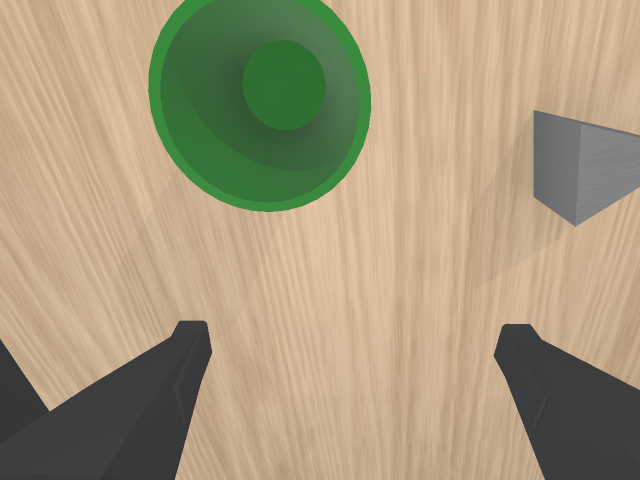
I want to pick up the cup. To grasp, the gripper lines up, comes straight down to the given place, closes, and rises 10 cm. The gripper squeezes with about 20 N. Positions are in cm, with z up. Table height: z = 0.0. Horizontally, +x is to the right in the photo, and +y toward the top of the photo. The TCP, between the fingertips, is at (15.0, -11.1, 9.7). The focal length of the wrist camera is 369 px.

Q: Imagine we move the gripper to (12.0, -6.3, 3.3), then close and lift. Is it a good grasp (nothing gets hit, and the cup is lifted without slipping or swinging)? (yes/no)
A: yes

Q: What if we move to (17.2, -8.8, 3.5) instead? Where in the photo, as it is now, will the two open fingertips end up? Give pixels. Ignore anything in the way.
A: (288, 205) and (501, 206)

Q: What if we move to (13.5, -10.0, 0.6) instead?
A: (225, 204) and (403, 206)

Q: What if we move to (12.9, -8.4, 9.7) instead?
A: (127, 267) and (445, 269)

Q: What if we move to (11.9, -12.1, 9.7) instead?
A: (125, 357) and (402, 361)

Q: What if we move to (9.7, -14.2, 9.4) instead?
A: (86, 392) and (336, 395)

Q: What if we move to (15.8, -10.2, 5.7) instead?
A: (250, 255) and (480, 257)

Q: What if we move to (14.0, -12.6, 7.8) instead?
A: (203, 333) and (444, 335)
